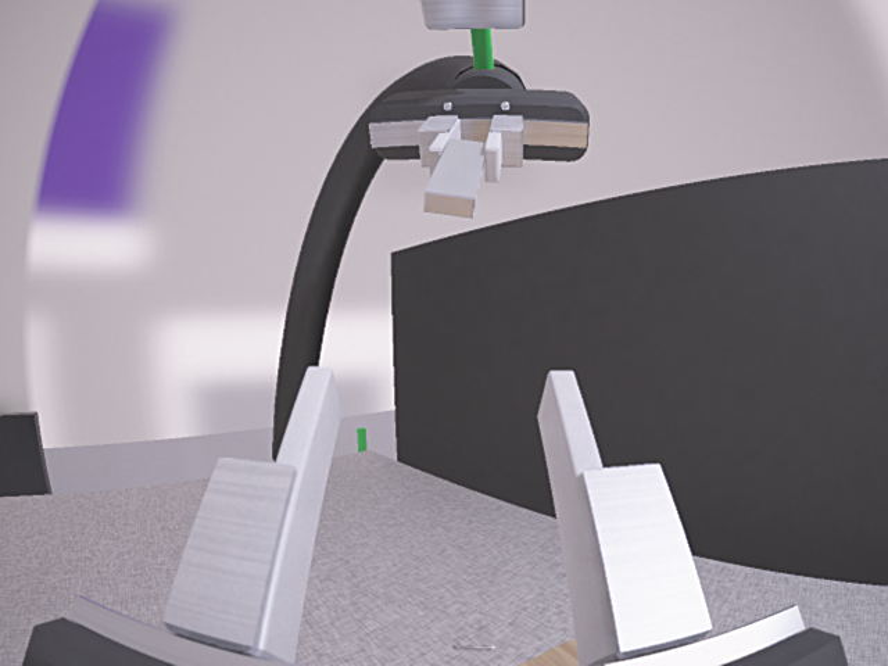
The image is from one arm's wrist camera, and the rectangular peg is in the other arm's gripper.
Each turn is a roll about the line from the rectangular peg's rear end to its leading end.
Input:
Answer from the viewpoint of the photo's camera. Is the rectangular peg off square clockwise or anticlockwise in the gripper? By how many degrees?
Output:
8° clockwise

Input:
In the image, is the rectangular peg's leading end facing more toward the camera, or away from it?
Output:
toward
